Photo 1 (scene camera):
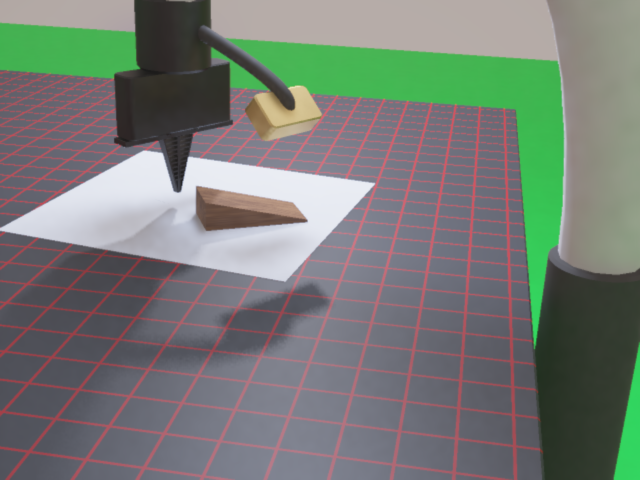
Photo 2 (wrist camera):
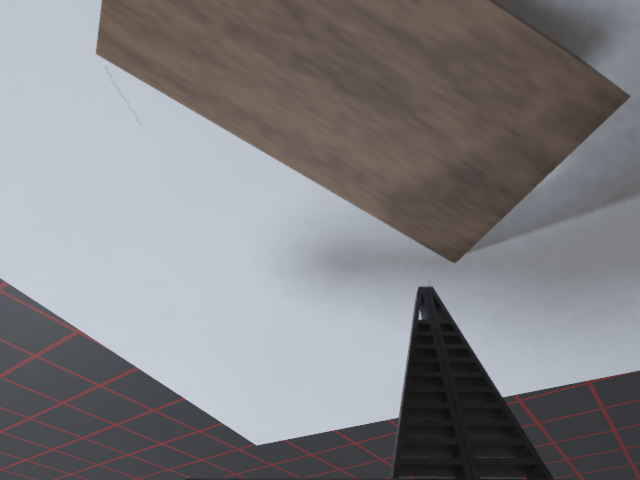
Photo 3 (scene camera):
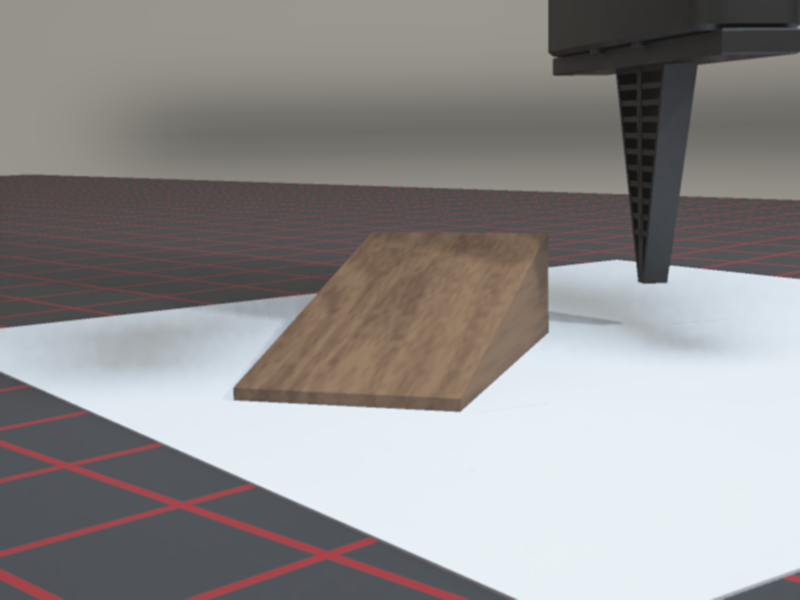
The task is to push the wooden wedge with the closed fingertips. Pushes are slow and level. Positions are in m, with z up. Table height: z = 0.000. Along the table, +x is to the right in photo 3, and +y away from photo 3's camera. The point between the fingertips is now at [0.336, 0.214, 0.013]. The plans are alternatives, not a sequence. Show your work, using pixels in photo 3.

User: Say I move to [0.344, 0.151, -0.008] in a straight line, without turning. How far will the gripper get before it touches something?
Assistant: Path of the gripper's tip: [652, 282] to [733, 403]
Height above the table: 0.013 m to -0.008 m
After 0.042 m, a finger hits the table at [684, 352].
Answer: About 0.042 m

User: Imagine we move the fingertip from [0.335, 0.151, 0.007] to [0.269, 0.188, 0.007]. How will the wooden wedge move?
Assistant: Center of mass: [425, 316]
Path: [697, 340] to [424, 321]
Looking along the push, its line passes 0.006 m right of the center of mass.
Pushing on the right turns it counterclockwise.
Answer: It slides, and turns counterclockwise by about 25° (seen from above).
